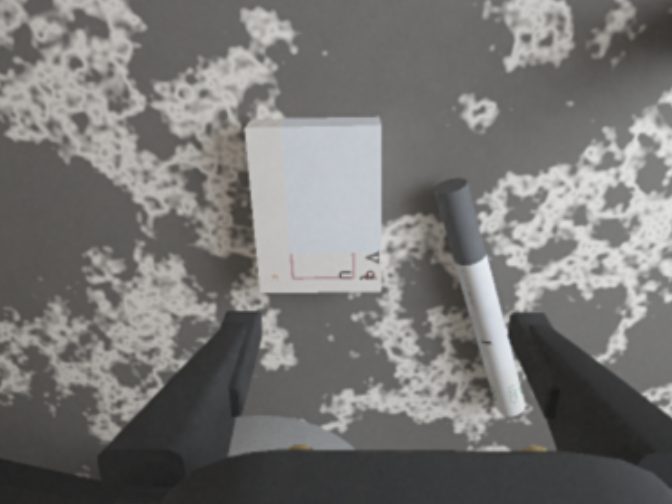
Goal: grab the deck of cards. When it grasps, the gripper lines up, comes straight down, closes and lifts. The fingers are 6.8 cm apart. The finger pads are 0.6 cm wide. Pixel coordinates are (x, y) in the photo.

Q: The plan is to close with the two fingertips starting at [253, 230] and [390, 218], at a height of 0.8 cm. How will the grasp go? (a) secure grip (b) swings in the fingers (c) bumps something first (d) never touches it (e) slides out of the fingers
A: a
